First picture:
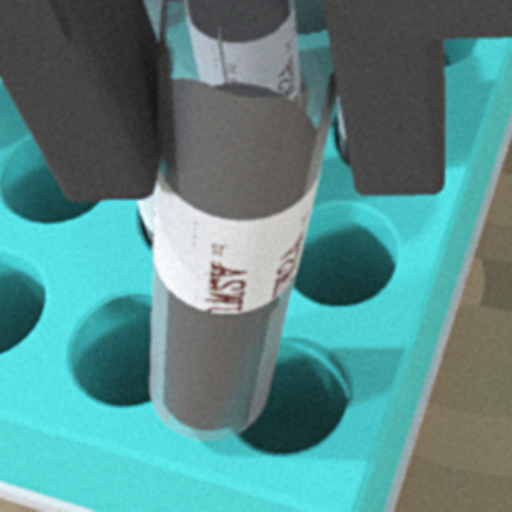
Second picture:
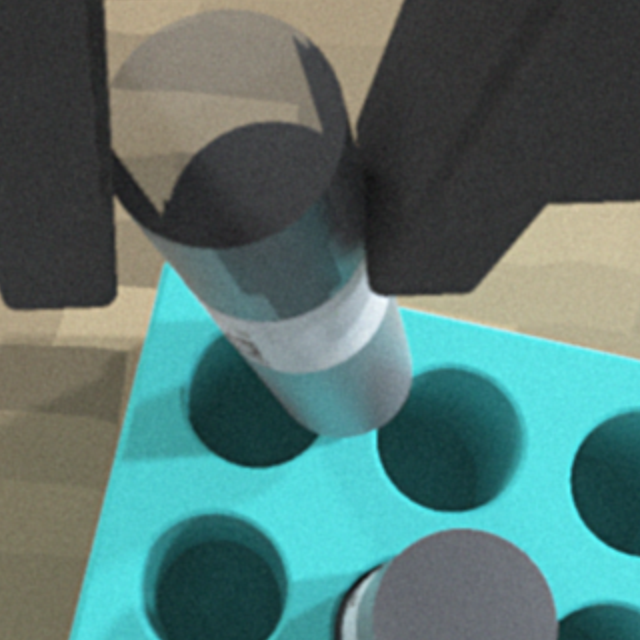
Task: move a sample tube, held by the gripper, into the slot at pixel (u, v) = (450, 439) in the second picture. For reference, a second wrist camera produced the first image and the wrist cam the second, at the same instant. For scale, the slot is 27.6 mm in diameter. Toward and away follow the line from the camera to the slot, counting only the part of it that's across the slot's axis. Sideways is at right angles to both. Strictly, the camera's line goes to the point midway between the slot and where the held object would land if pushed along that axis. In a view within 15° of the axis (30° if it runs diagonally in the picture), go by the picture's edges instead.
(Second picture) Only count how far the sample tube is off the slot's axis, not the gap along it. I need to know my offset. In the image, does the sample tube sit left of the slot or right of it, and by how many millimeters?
Left of it, 20.2 mm

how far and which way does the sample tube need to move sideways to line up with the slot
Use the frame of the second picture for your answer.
20.2 mm right

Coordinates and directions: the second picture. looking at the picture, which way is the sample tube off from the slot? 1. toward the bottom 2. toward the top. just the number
2

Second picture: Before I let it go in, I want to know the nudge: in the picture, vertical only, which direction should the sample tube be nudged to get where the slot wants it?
Down

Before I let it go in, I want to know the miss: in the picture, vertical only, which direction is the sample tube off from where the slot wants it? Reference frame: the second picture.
Up

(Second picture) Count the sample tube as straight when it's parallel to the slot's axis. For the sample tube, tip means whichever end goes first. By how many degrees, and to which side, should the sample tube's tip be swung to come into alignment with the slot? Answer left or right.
9.2 degrees, left
